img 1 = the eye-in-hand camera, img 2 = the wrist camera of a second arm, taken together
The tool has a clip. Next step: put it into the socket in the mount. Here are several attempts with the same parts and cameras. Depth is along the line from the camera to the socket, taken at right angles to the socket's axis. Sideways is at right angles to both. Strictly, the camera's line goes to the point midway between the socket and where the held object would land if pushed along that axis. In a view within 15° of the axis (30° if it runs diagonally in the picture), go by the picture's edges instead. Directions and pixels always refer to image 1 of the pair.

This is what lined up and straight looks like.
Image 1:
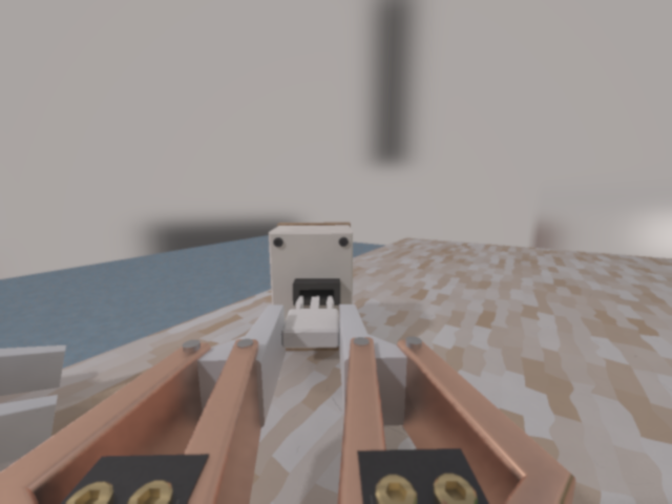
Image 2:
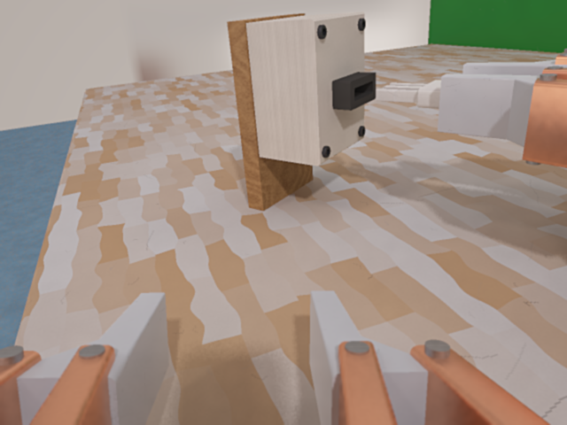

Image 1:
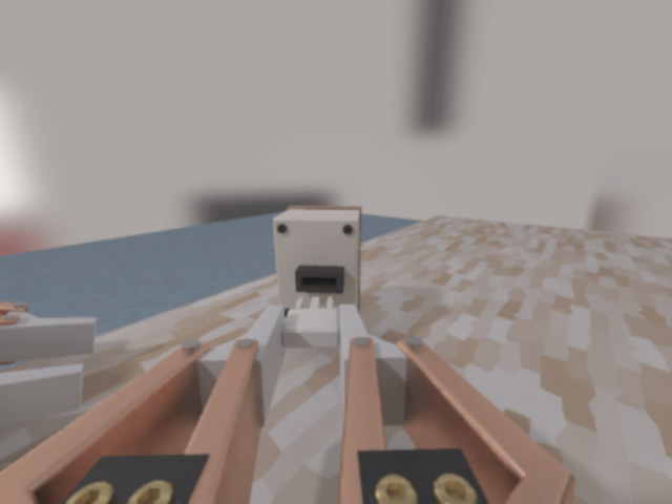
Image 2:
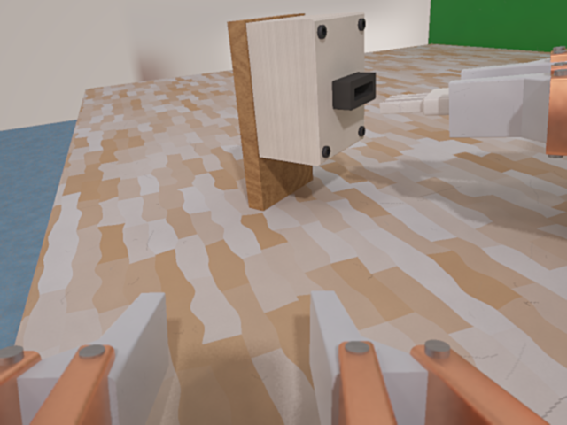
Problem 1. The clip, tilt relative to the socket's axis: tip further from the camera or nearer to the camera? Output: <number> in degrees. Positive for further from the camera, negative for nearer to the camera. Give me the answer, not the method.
7

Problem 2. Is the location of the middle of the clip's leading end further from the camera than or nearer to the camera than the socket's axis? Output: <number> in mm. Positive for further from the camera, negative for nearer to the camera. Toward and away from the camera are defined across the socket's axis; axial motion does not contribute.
5.6

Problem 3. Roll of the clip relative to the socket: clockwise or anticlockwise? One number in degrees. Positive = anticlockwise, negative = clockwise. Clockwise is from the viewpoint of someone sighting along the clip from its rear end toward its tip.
0

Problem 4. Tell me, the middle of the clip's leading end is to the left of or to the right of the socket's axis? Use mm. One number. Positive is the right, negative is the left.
2.1

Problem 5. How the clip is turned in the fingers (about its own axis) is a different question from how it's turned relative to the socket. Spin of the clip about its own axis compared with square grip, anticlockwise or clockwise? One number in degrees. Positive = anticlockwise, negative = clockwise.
0
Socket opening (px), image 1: [318, 282]
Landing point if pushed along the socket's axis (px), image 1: [319, 292]
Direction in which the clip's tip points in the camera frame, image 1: [-0.02, -0.18, 0.98]
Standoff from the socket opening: 11.0 mm

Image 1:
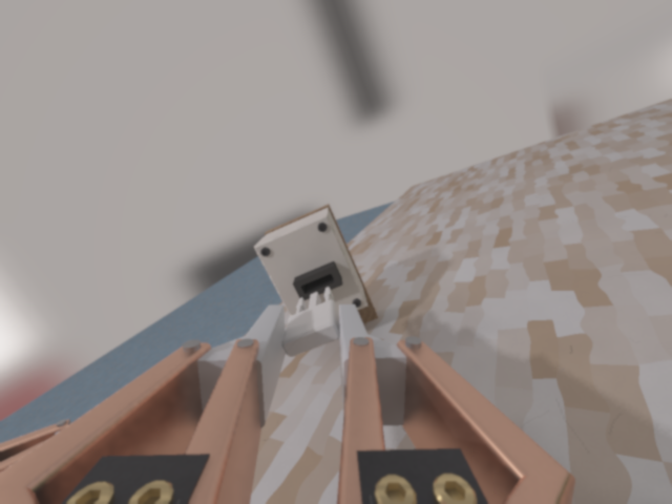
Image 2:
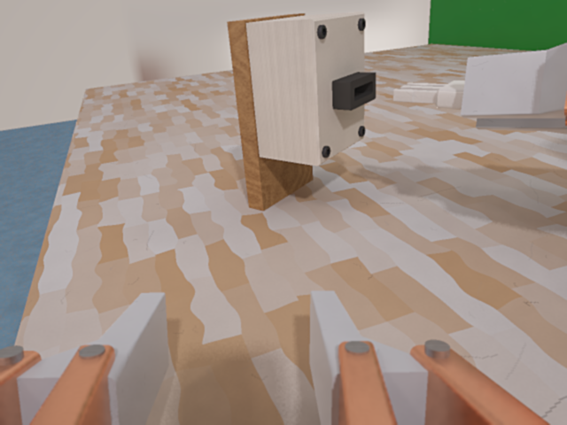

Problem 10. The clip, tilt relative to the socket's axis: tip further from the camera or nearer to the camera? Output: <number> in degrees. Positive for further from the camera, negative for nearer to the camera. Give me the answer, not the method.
0

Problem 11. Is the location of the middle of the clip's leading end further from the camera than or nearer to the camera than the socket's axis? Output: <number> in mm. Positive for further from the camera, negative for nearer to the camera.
-0.2

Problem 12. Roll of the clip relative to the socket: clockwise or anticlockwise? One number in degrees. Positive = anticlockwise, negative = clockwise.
0

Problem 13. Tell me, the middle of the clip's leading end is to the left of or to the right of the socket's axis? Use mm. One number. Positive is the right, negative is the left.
-0.1

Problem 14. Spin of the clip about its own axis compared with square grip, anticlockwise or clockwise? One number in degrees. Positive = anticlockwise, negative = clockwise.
23
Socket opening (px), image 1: [317, 284]
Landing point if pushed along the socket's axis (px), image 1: [317, 283]
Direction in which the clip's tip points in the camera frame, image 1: [-0.02, -0.26, 0.97]
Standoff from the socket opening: 18.2 mm

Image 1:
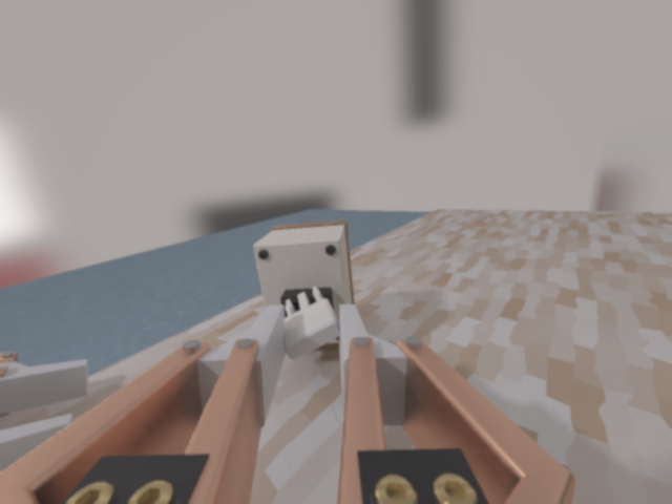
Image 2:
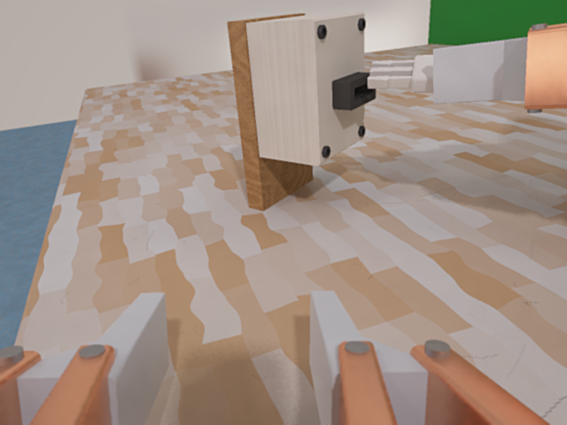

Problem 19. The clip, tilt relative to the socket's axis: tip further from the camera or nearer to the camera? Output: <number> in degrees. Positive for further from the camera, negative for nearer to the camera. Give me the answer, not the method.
8

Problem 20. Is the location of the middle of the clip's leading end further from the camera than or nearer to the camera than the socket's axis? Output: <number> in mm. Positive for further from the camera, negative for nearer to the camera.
-6.5

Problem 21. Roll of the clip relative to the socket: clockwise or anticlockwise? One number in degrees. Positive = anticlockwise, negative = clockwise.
18

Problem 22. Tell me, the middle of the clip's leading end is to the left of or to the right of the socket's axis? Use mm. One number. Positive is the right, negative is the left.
-3.5

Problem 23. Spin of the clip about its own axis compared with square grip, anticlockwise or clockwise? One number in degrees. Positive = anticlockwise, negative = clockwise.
24
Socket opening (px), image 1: [305, 306]
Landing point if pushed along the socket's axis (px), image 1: [304, 294]
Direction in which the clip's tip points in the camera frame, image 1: [-0.21, -0.26, 0.94]
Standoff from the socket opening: 3.2 mm

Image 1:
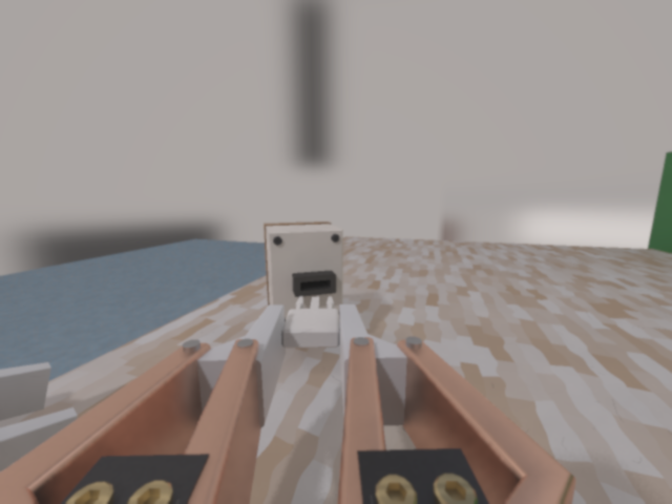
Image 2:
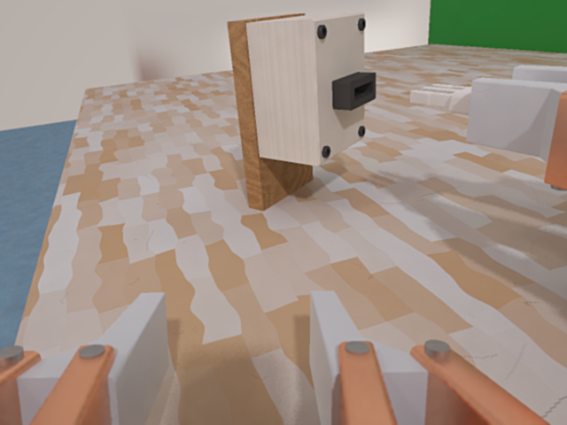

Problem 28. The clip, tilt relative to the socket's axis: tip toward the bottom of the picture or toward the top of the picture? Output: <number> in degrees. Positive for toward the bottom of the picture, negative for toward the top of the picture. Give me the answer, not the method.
0

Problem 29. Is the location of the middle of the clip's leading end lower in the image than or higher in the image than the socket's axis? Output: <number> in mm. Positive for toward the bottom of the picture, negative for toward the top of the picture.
-1.3

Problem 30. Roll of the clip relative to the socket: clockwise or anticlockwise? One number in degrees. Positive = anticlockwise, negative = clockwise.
0

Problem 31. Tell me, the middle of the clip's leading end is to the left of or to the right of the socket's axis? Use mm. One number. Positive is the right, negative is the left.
-6.2

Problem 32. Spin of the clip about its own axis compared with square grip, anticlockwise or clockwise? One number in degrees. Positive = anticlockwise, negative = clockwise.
0
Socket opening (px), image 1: [315, 285]
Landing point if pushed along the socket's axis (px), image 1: [305, 284]
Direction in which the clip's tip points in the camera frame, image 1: [-0.02, -0.18, 0.98]
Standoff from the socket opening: 29.9 mm
